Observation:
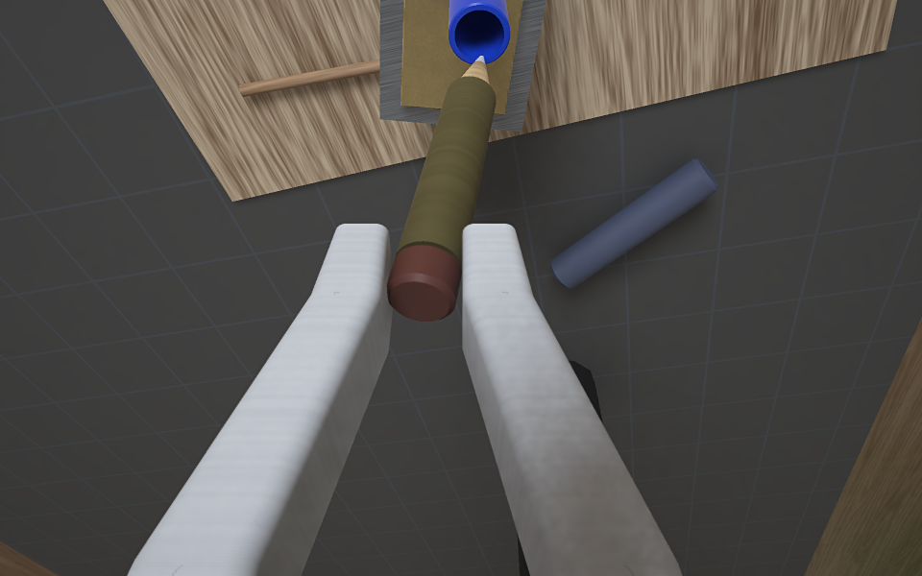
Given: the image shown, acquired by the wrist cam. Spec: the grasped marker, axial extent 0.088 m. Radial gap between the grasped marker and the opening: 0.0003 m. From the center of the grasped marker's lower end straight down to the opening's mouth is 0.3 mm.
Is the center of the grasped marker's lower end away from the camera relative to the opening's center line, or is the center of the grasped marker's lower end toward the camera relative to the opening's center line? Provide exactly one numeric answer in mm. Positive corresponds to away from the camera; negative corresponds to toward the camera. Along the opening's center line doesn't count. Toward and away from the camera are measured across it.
5.9

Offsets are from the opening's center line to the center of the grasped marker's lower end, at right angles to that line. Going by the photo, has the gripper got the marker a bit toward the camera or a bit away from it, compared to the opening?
A bit away from the camera, 5.9 mm.

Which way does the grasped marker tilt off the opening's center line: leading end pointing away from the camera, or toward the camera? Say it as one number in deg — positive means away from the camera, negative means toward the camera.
-3

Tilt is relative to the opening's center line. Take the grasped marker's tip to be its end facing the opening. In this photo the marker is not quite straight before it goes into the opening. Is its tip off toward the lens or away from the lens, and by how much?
Toward the lens, 3°

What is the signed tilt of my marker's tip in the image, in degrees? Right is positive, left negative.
9°

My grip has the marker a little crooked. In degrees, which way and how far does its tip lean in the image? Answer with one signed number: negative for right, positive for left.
-9°
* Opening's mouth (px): (479, 35)
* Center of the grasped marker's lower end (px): (481, 57)
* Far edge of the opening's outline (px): (480, 59)
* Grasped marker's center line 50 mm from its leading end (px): (453, 169)
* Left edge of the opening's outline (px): (454, 37)
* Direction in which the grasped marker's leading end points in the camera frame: [0.14, -0.73, 0.66]
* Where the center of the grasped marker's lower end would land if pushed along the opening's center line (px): (481, 57)
